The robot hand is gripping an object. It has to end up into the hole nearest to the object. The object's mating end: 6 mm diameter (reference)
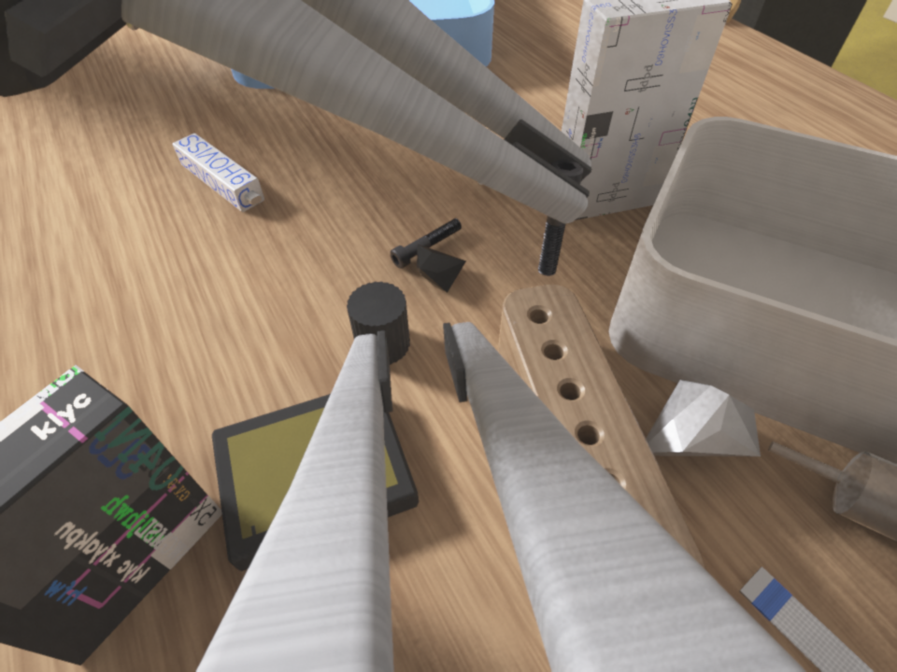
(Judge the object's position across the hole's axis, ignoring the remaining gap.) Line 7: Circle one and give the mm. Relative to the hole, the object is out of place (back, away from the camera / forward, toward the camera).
Back, away from the camera, 2.3 mm

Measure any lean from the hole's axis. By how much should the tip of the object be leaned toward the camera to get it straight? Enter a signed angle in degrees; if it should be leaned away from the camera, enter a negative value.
-9.9°

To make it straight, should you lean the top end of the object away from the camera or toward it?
toward
